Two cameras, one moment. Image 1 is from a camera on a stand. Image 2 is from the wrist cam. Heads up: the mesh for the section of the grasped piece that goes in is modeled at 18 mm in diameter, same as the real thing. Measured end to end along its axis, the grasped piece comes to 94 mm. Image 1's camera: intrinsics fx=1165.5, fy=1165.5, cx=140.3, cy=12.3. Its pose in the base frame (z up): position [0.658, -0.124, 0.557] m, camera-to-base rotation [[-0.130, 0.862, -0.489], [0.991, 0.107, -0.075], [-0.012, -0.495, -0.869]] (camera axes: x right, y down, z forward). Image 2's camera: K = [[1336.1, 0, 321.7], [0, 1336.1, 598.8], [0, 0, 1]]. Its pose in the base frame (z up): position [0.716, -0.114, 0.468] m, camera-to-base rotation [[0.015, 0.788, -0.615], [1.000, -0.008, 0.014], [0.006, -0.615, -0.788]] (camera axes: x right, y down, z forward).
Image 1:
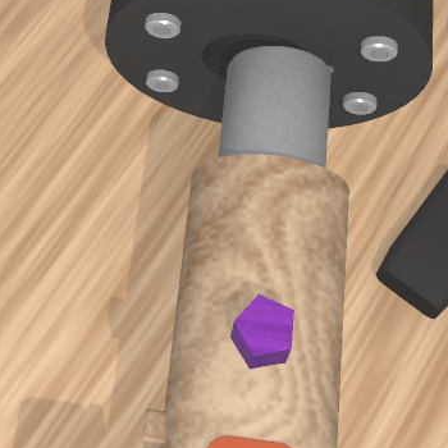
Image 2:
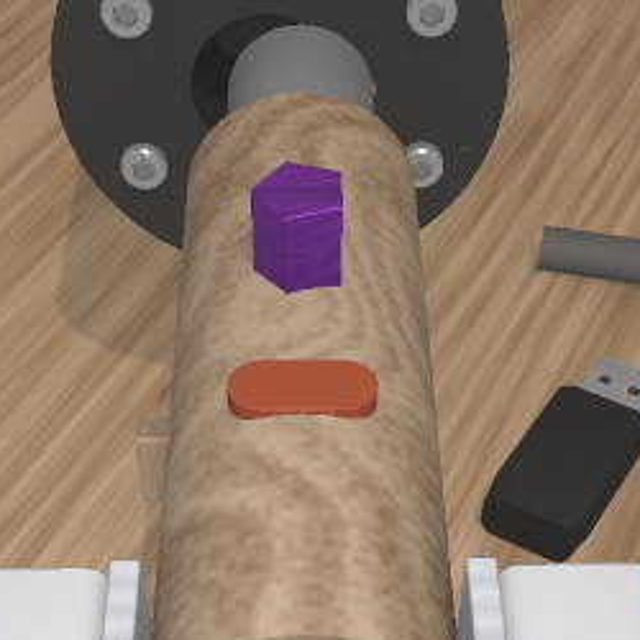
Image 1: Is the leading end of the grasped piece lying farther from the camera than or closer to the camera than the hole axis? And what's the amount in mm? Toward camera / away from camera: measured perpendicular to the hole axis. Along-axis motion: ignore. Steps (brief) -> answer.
Image 1: leading end at (279, 69), hole at (256, 60)
Image 2: leading end at (300, 89), hole at (268, 88)
Let g be the gap along the axis, d the offset away from image 1's camera, and s the offset to the right in image 1
s ≈ 4.0 mm
In image 1 it looks 1.1 mm out along the axis: 0.89 g + 0.46 d - 0.01 s = 1.1
In image 2 it looks 0.0 mm out along the axis: 0.52 g + 0.85 d - 0.07 s = 0.0
Solving: g = 1.6 mm, d = -0.7 mm
Answer: Closer, 0.7 mm
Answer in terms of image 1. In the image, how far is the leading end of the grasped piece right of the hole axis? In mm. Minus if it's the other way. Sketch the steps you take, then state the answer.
Leading end at (279, 69), hole at (256, 60)
Gap along the axis ≈ 1.6 mm
Pushed straight in, it lands at (280, 61)
Its miss has a component of 23.1 px right
Scale that way ≈ 5.73 px/mm
Offset = 23.1 / 5.73 = 4.0 mm
Answer: +4.0
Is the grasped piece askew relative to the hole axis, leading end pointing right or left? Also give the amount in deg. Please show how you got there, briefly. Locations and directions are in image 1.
Leading end at (279, 69)
50 mm back along its center line: (255, 357)
If it were straight, that would be at (256, 357)
The difference has a component of 0.5 px left
At about 6.56 px/mm, that's 0.5 / 6.56 = 0.1 mm
Its rear end leans asin(0.1 / 50) = 0° that way
Answer: 0°
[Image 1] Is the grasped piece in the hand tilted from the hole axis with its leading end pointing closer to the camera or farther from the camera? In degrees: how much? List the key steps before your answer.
If it were straight, the grasped piece would be seen about 63° from end-on
It's seen about 63° from end-on
Its rear end leans 63 - 63 = 0°
Answer: 0°
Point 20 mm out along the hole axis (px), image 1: (247, 166)
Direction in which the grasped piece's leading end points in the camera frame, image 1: [0.13, -0.86, 0.49]
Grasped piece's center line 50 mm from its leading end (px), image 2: (302, 364)
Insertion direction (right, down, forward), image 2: [-0.01, -0.79, 0.61]
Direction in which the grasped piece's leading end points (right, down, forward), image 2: [-0.01, -0.79, 0.61]
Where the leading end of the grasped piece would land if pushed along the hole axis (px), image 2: (300, 83)
